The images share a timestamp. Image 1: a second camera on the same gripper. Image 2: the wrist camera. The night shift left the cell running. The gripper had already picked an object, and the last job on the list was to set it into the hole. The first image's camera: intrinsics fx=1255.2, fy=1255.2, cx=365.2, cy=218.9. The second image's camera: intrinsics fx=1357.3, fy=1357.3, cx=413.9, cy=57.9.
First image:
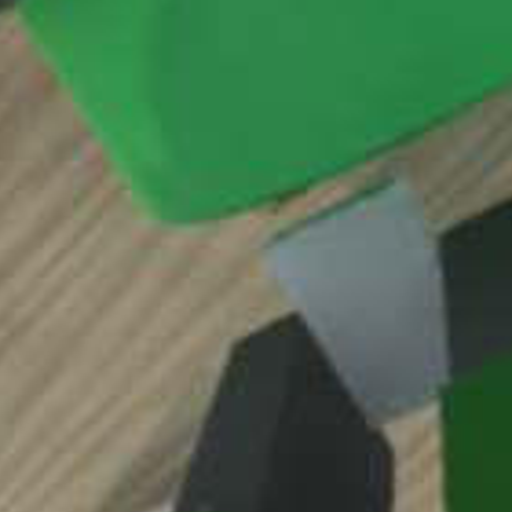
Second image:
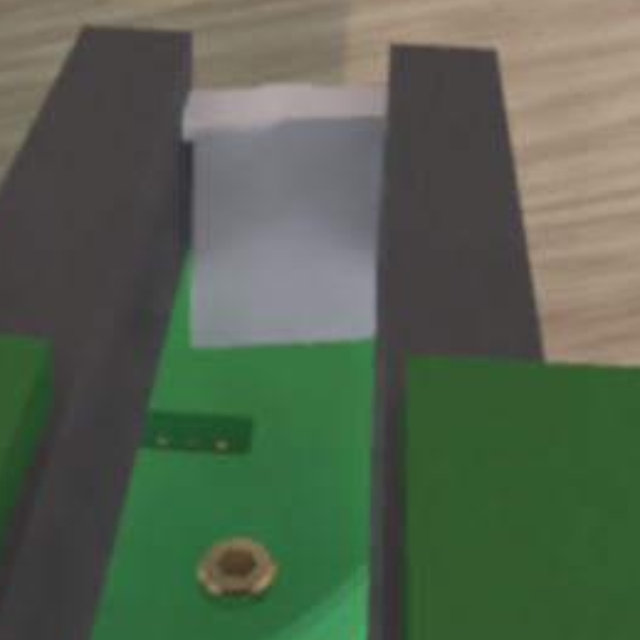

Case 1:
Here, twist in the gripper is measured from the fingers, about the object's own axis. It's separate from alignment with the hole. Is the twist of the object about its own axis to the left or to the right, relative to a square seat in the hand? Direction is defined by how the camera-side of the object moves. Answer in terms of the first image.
left
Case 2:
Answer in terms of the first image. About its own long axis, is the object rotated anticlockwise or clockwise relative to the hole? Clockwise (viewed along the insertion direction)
anticlockwise
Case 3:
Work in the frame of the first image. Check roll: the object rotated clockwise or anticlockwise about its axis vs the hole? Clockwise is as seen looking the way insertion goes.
anticlockwise
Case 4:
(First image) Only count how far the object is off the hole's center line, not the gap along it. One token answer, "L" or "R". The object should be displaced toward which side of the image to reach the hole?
R
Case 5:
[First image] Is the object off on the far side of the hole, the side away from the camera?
Yes
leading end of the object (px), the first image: [330, 210]
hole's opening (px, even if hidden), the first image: [371, 90]
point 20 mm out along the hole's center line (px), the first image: [460, 245]
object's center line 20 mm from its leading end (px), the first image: [415, 353]
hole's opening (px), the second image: [162, 429]
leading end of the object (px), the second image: [281, 328]
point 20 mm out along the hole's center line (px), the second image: [159, 264]
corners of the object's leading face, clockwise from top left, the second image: [190, 316], [366, 307], [374, 340], [192, 350]
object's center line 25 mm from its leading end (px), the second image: [288, 108]
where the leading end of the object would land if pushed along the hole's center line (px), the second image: [279, 409]
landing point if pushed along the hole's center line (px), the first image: [283, 133]
